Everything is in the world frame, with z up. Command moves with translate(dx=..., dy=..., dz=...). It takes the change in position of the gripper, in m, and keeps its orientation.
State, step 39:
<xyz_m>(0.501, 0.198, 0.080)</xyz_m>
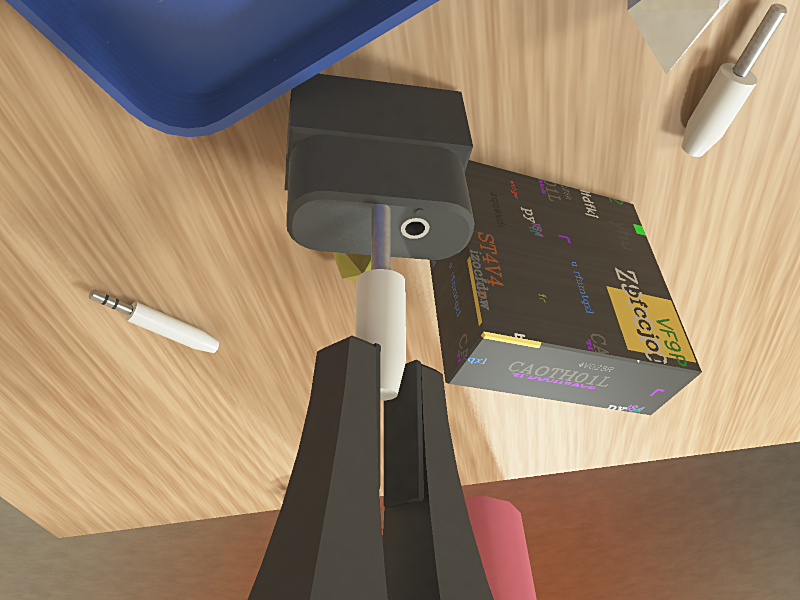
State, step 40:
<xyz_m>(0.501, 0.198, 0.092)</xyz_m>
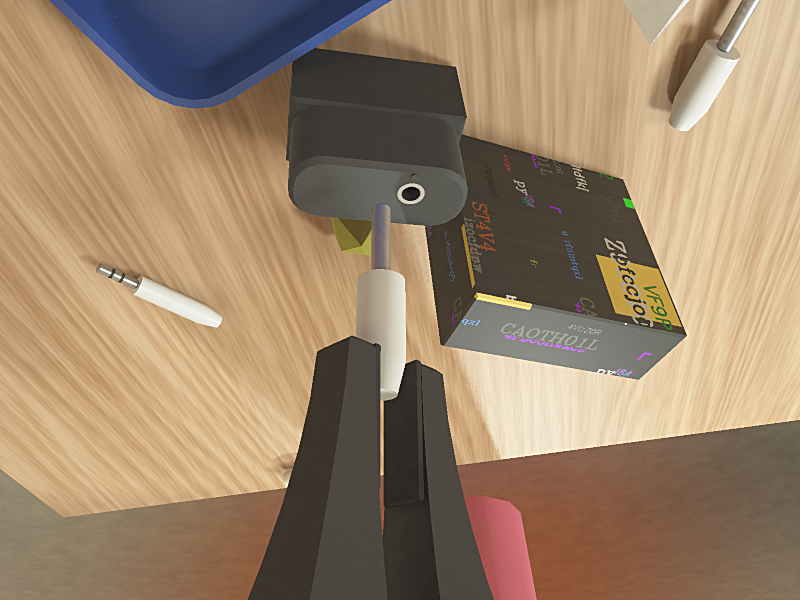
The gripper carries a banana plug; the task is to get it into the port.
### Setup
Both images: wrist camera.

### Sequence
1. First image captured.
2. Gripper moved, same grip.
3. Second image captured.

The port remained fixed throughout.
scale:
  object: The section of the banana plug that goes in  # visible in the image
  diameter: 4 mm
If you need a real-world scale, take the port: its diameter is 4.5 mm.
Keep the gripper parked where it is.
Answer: translate(dx=0.000, dy=0.000, dz=0.000)

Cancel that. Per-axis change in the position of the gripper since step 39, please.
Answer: (0.000, 0.000, 0.012)
